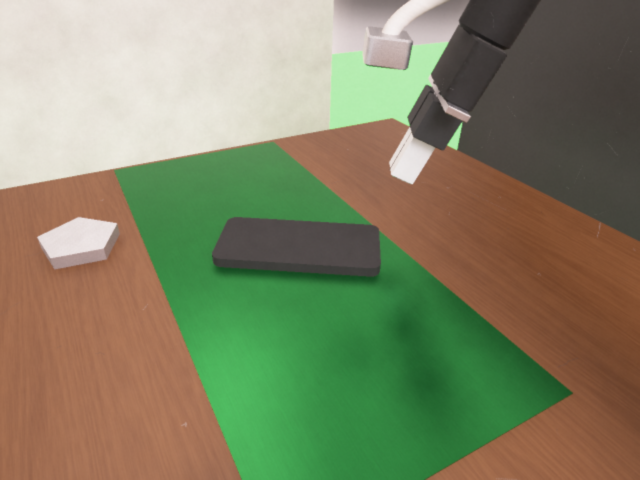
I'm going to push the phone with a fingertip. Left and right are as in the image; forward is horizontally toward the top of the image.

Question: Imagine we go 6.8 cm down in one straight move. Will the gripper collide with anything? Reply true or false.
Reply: true
